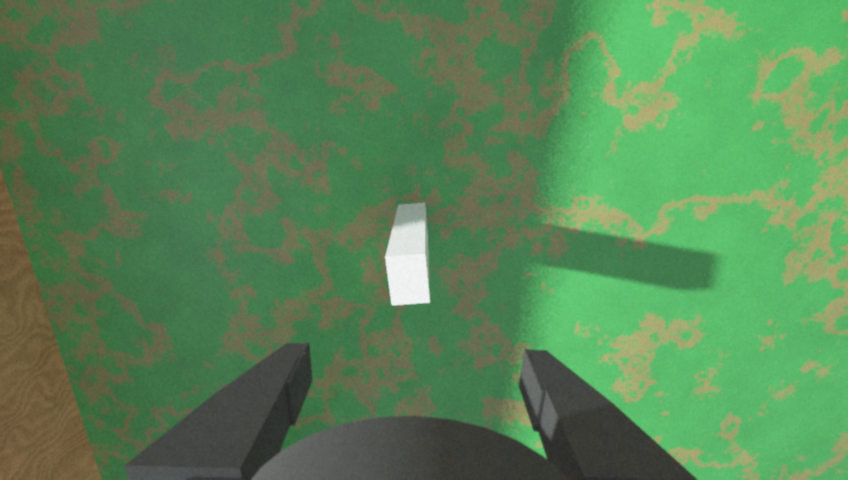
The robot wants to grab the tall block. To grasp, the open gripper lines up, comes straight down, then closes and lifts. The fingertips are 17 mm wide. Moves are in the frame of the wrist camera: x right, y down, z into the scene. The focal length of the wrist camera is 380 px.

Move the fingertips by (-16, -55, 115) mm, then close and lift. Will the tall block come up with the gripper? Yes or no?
No

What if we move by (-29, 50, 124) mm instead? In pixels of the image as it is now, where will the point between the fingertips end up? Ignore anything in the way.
(378, 378)

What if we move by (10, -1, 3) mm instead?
(444, 360)

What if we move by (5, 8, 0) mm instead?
(430, 387)

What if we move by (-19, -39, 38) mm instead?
(377, 253)

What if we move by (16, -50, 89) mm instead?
(446, 233)

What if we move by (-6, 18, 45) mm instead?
(406, 371)

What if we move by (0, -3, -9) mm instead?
(415, 363)

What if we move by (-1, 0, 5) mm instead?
(414, 360)
